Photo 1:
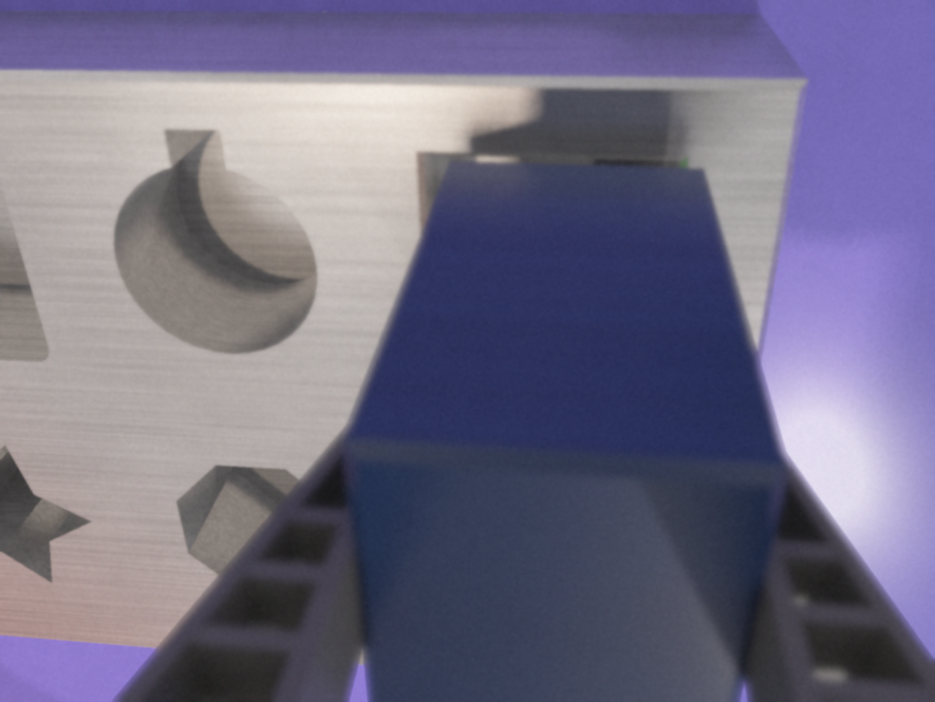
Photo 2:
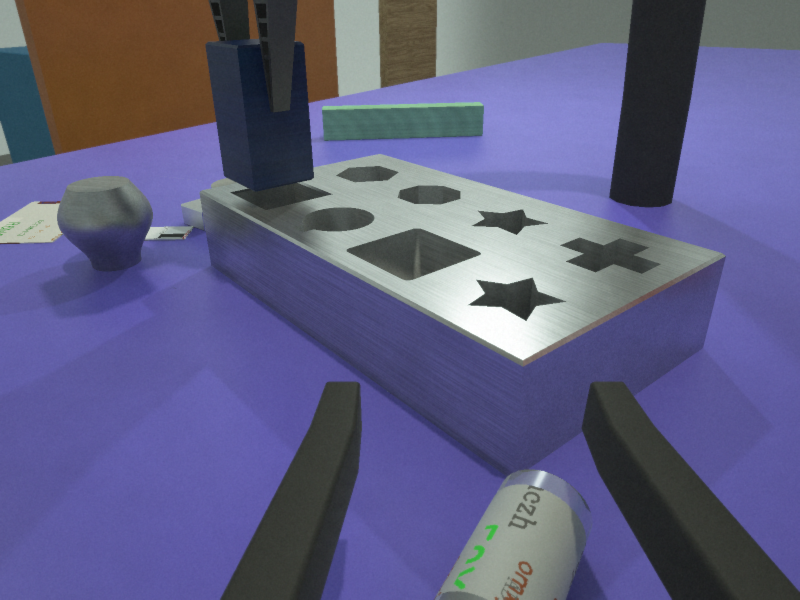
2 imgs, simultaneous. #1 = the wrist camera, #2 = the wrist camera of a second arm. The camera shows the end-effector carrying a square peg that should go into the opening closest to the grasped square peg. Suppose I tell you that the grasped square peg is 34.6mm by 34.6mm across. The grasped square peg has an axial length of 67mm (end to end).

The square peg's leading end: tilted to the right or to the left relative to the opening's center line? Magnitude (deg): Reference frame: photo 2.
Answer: 0°
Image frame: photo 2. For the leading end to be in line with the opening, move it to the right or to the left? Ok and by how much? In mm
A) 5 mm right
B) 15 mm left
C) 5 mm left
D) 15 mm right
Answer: A
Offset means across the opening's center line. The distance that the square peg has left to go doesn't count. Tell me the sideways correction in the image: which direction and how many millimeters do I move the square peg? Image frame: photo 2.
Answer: Right, 5 mm
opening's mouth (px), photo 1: (547, 276)
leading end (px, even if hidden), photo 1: (569, 274)
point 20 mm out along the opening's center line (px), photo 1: (540, 340)
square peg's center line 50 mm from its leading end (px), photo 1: (558, 492)
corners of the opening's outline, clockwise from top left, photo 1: (422, 157), (681, 163), (658, 382), (432, 372)
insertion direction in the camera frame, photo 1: [0.12, -0.51, 0.85]
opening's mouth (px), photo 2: (280, 193)
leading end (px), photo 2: (268, 179)
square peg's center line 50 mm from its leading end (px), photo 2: (258, 79)
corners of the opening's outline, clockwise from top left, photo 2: (232, 192), (293, 179), (330, 194), (266, 209)
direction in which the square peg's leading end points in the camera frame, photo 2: [0.01, 0.89, 0.45]
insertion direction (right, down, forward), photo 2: [0.01, 0.89, 0.45]
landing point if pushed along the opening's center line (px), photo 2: (270, 193)
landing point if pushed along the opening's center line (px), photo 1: (570, 251)
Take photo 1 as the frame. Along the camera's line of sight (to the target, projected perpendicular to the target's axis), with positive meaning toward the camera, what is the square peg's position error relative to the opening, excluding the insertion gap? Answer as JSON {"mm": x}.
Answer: {"mm": 4}
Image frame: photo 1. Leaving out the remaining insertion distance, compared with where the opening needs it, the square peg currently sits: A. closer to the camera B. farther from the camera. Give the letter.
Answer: A
